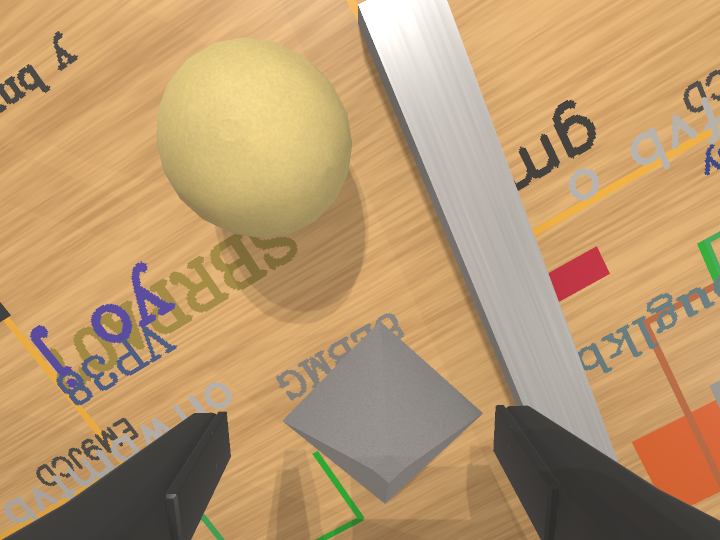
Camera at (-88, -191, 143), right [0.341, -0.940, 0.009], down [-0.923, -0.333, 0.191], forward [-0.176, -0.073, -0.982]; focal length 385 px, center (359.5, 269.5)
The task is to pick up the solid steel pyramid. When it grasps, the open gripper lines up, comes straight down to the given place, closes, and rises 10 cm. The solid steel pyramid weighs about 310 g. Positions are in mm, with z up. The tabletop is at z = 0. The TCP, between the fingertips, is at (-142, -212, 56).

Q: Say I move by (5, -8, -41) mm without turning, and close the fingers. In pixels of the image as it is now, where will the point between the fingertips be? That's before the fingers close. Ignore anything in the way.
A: (386, 356)

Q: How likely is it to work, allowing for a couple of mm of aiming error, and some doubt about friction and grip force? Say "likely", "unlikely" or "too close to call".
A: unlikely
